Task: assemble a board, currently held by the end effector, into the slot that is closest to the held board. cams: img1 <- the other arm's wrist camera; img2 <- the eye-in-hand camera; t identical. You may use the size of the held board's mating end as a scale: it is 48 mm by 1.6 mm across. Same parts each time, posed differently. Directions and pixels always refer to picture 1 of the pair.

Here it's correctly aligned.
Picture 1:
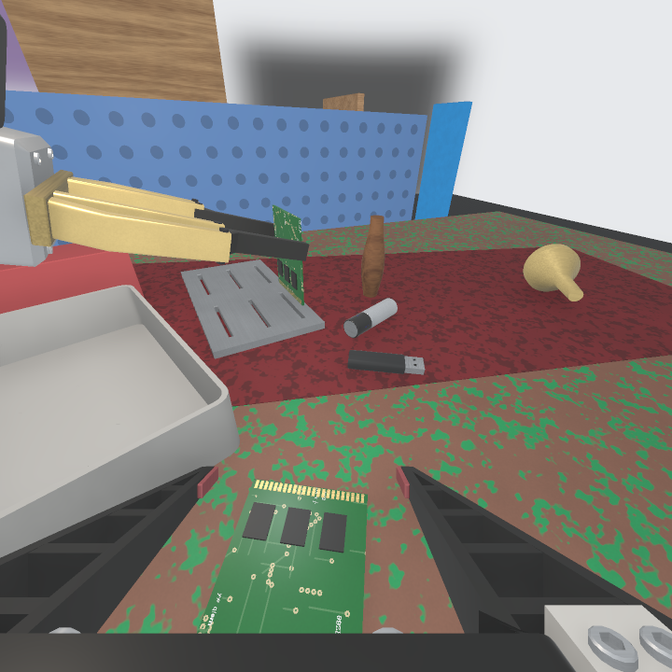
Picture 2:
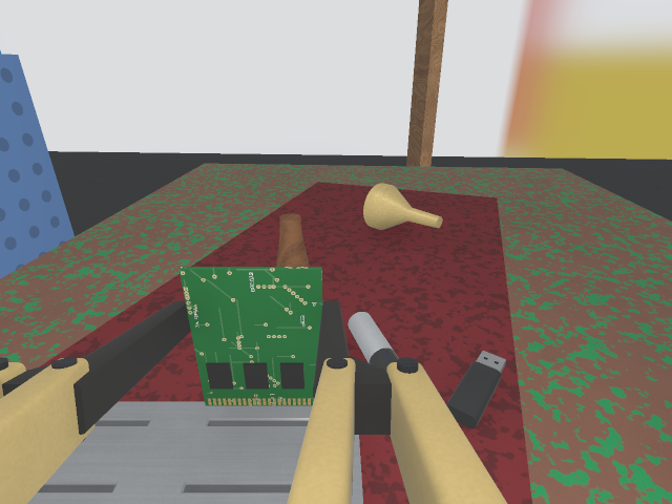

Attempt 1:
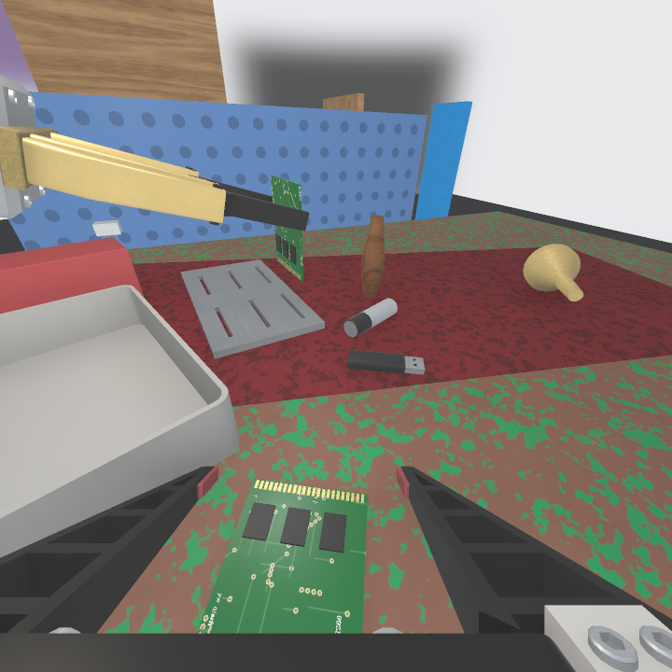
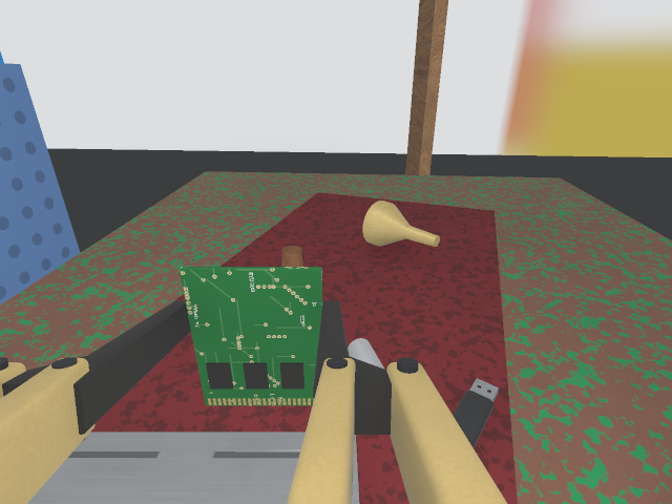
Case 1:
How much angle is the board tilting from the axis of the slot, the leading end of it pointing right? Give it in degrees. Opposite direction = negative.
-1
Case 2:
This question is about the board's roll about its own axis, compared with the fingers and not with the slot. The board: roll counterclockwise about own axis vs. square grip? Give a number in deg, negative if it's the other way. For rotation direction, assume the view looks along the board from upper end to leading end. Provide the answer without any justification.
0
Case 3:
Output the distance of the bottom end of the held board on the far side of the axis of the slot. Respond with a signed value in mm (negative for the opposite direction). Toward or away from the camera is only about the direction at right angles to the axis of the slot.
-0.1
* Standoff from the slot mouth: 29.5 mm

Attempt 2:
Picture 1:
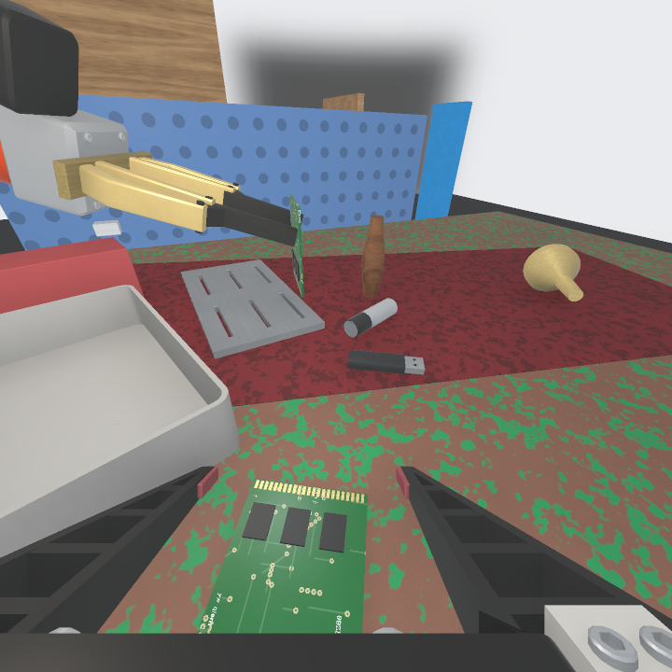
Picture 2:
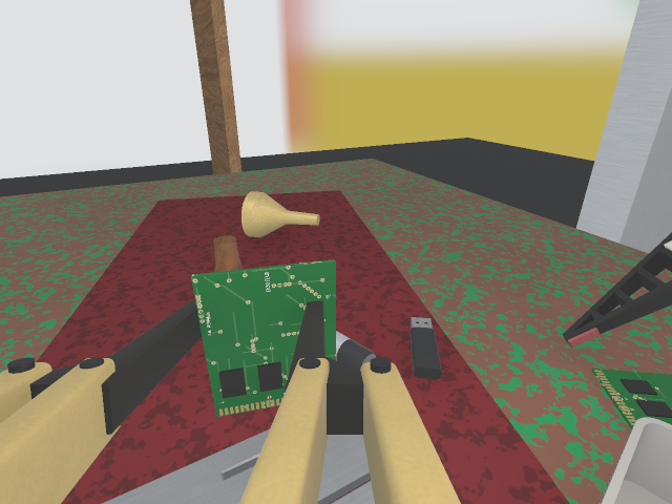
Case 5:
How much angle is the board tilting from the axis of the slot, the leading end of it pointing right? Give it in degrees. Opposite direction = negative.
0
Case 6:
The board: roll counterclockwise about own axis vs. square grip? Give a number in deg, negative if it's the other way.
13
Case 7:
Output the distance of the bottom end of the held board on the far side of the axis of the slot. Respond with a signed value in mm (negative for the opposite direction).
1.1
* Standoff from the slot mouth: 16.7 mm
